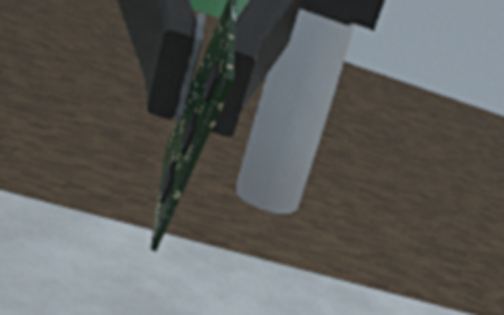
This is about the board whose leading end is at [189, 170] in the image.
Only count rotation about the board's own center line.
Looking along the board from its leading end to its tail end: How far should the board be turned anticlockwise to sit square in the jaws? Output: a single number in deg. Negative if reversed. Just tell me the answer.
8
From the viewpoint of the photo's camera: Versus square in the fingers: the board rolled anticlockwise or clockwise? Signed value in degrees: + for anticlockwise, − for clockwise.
-8
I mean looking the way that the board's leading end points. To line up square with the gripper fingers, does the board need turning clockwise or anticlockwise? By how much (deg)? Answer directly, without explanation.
Clockwise, 8 deg
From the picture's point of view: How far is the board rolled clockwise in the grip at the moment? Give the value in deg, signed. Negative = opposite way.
8
